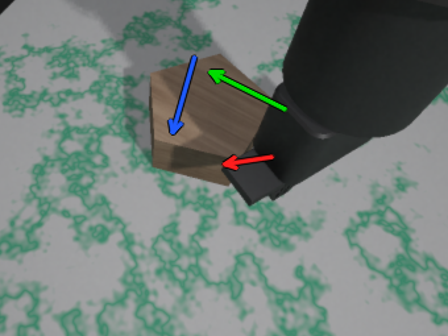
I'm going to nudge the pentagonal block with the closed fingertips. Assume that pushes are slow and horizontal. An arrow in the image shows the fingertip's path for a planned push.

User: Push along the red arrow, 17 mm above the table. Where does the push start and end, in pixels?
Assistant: From (271, 157) to (224, 164)

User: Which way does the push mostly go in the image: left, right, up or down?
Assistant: left

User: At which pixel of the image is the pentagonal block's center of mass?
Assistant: (204, 118)

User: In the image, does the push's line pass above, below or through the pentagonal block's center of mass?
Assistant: Below it

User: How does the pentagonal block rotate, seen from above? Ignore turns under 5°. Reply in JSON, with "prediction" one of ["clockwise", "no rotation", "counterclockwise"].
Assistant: {"prediction": "clockwise"}
